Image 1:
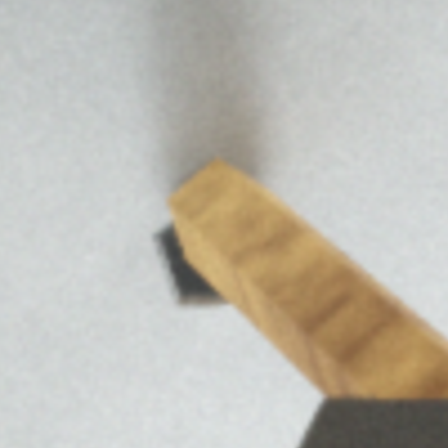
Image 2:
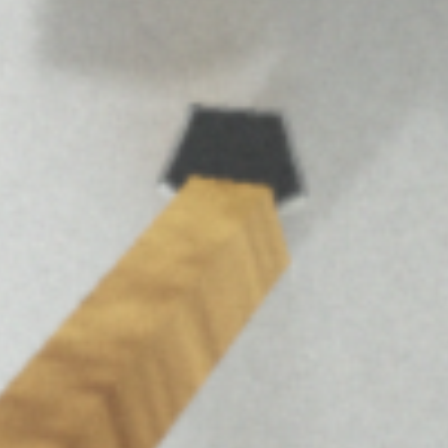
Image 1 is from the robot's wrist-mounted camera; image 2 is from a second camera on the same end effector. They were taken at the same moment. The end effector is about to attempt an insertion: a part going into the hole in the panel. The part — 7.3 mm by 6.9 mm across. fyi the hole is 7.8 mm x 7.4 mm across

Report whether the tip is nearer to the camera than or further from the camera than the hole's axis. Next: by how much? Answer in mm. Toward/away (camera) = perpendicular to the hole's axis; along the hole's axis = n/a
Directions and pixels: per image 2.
further, 3 mm
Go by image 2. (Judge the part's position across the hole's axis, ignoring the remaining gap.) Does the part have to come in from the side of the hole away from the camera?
Yes
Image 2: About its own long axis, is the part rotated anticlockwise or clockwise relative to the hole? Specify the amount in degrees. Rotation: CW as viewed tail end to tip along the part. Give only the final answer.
anticlockwise, 1 degree
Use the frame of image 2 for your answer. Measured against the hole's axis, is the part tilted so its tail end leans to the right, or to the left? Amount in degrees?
left, 12 degrees
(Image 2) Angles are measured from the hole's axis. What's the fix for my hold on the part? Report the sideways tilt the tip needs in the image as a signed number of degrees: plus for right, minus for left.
-12°
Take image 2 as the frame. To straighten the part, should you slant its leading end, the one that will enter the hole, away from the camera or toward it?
away
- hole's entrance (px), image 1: (216, 253)
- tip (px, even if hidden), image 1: (216, 209)
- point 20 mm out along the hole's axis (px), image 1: (234, 346)
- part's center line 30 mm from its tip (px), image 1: (354, 335)
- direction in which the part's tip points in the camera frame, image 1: [-0.41, -0.15, 0.90]
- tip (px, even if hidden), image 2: (230, 231)
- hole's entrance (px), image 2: (233, 170)
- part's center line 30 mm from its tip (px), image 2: (72, 428)
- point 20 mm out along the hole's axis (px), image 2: (219, 290)
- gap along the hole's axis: 1 mm
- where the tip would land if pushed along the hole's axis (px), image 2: (231, 226)
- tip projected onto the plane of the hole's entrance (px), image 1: (215, 206)
